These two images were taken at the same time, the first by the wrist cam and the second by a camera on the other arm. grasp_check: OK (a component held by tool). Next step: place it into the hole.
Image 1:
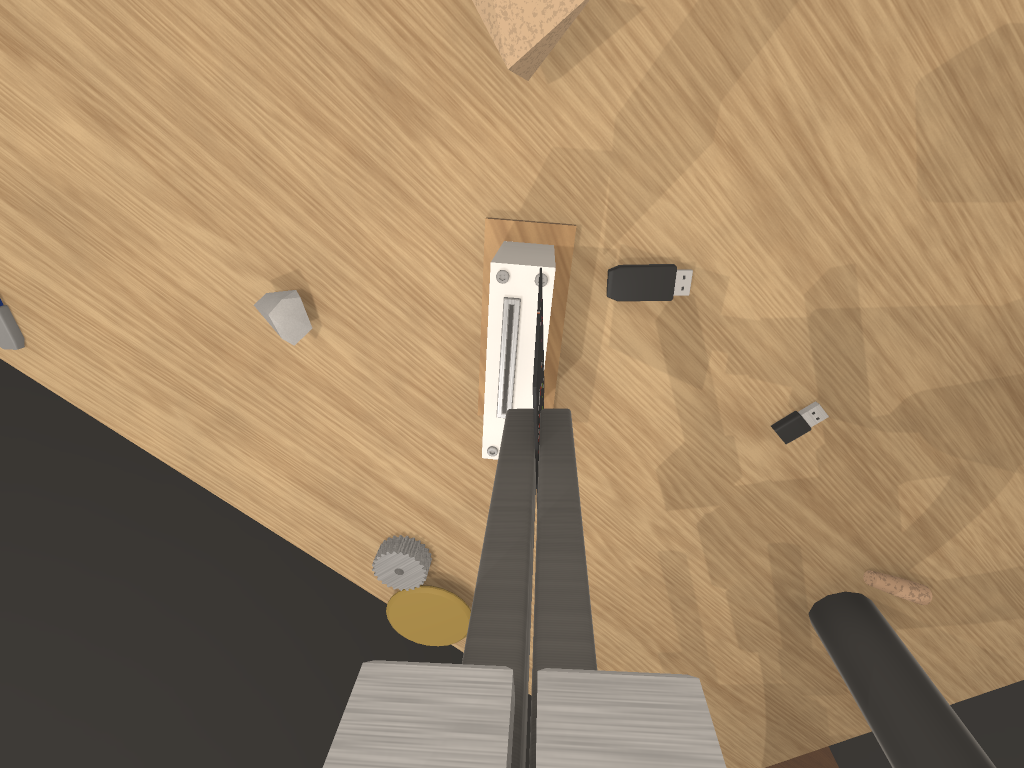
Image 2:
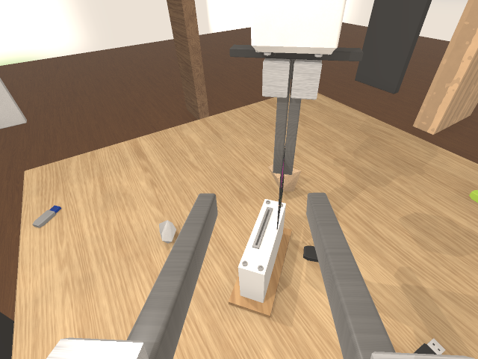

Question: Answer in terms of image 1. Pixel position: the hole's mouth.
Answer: [507, 362]
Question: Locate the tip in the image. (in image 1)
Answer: [542, 330]
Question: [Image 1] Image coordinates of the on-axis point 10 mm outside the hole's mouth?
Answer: [505, 371]
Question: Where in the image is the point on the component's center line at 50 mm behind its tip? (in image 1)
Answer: [540, 396]
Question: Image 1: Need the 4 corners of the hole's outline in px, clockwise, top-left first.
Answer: [509, 306], [513, 306], [505, 413], [502, 412]
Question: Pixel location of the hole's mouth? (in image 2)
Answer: [263, 225]
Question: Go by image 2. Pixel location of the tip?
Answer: [279, 210]
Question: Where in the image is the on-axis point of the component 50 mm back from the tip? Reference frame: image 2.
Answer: [282, 181]
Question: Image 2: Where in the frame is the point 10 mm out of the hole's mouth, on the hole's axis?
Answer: [263, 219]
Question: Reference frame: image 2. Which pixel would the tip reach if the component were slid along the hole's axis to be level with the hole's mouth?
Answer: [279, 215]
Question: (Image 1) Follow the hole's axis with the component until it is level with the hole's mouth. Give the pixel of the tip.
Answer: [542, 323]
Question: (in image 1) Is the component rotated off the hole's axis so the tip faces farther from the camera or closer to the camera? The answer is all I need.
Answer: Closer
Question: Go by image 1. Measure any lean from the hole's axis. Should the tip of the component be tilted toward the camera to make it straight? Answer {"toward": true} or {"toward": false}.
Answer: {"toward": false}
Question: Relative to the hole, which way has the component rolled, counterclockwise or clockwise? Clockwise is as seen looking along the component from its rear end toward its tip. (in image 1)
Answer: Counterclockwise
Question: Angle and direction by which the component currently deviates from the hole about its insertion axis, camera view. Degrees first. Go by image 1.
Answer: 7° counterclockwise
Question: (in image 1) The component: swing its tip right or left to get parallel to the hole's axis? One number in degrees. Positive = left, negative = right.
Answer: -1
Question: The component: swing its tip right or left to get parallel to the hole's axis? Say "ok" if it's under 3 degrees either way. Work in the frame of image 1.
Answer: ok
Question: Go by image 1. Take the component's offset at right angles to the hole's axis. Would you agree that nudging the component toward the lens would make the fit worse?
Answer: Yes
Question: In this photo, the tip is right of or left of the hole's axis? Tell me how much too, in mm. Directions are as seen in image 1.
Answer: Right, 13.3 mm
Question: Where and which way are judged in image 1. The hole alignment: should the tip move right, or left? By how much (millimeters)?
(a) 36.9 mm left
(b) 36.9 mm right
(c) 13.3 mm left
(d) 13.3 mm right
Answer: c
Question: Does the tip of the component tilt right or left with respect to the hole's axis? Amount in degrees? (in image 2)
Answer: Right, 1 degree
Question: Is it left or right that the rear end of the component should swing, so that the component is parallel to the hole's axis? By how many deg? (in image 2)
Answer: Right, 1 degree
